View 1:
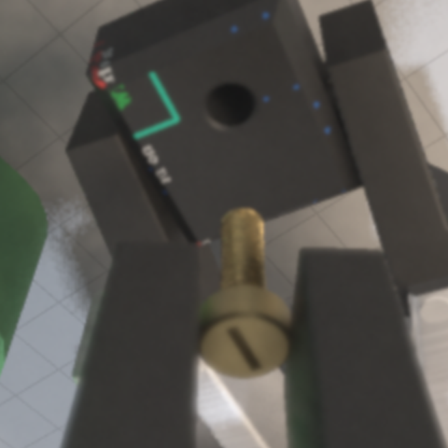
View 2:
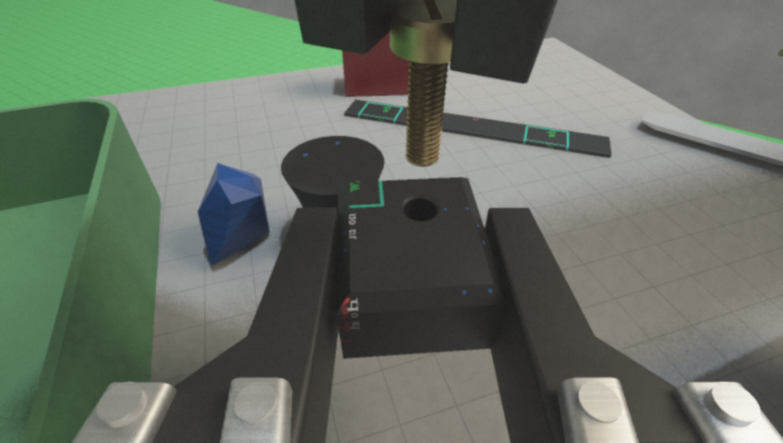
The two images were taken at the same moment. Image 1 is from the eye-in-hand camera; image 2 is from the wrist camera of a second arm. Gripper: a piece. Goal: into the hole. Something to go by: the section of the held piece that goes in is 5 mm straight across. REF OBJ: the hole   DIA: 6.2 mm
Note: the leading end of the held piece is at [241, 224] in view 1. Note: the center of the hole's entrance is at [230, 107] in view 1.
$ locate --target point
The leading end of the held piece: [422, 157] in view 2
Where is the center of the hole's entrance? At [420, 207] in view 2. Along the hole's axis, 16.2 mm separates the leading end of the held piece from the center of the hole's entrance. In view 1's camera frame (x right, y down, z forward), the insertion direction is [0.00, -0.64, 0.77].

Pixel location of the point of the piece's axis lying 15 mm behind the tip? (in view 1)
[243, 312]
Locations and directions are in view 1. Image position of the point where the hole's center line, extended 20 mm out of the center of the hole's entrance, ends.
[231, 198]
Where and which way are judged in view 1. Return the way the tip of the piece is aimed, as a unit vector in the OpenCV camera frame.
[0.00, -0.64, 0.77]
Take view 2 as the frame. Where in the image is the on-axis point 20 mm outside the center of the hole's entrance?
[427, 111]
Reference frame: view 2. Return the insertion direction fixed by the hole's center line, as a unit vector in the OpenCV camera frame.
[-0.01, 0.70, 0.71]
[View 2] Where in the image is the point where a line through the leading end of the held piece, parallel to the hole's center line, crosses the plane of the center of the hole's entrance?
[416, 233]
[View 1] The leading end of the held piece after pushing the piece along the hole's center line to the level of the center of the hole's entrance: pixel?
[240, 150]
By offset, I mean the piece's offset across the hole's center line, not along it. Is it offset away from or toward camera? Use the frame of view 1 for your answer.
Away
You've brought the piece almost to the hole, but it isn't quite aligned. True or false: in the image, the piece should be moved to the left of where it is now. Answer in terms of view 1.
True
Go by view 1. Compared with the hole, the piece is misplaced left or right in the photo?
Right
